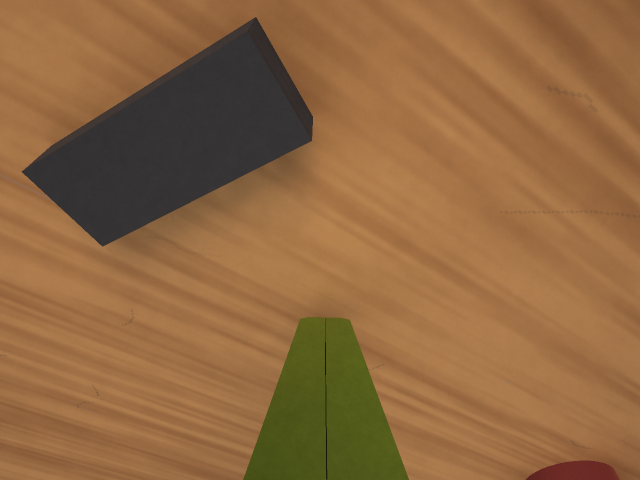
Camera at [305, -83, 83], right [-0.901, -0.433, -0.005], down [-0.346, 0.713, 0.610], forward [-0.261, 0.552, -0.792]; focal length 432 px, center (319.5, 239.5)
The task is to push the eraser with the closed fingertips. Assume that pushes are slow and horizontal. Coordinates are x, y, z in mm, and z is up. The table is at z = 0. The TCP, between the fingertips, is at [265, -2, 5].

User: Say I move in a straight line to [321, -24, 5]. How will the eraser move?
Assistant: It slides, and turns clockwise by about 25° (seen from above).

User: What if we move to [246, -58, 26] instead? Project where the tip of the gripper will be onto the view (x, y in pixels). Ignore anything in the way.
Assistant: [569, 264]
